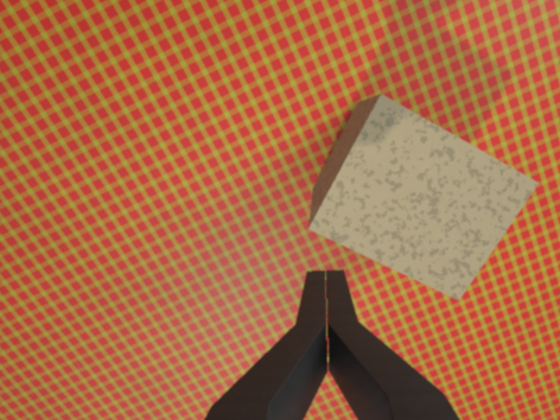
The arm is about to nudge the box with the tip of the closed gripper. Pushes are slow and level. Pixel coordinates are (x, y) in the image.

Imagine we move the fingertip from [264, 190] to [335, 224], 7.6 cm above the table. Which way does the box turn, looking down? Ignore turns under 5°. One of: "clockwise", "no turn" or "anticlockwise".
anticlockwise
